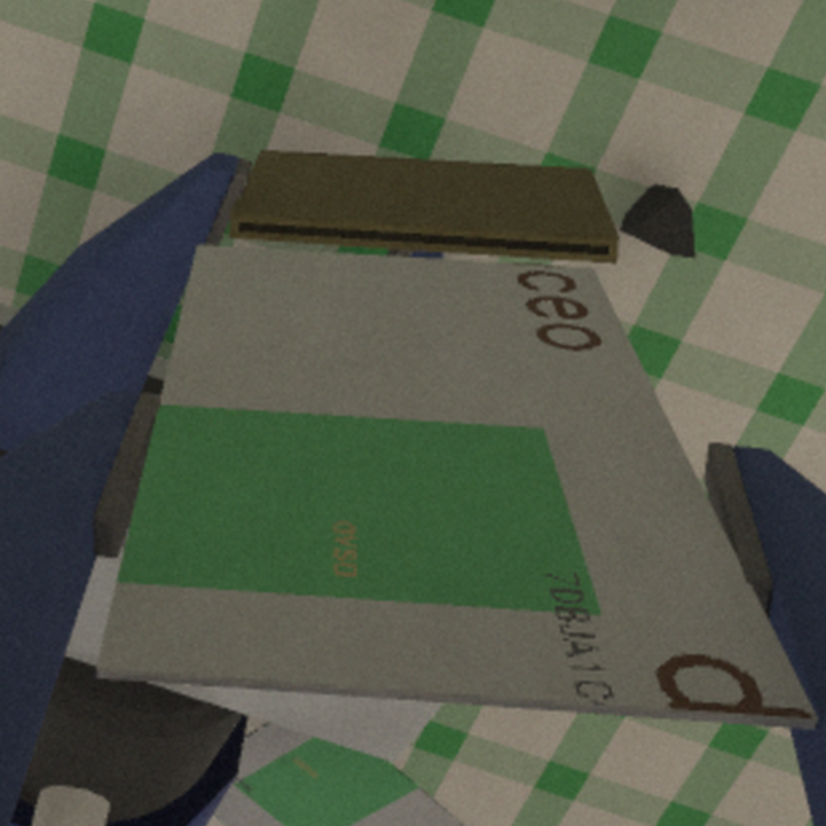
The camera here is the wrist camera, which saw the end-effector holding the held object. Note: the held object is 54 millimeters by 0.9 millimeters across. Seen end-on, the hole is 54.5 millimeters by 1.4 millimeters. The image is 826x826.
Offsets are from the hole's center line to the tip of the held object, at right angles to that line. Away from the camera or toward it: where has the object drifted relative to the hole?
Toward it
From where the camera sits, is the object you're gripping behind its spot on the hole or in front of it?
In front
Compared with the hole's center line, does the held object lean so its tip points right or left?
left
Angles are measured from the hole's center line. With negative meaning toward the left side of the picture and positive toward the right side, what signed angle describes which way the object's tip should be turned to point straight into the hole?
+5°
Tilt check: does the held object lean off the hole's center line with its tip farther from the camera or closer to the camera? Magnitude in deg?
3 degrees closer
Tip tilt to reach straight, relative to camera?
3° away from the camera.
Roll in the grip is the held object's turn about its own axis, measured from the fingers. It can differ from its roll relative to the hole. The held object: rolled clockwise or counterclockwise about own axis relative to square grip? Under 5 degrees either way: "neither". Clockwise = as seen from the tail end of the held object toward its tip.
neither
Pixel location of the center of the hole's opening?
[420, 238]
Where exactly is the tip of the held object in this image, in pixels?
[393, 258]
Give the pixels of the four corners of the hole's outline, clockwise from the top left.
[244, 222], [602, 245], [602, 254], [244, 231]
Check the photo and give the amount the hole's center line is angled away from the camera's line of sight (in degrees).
19
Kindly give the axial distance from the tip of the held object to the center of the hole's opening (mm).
16
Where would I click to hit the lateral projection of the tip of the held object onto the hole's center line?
[418, 275]
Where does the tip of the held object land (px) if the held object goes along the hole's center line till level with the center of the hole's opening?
[396, 223]
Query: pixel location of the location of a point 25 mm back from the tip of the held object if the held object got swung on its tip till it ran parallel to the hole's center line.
[386, 329]
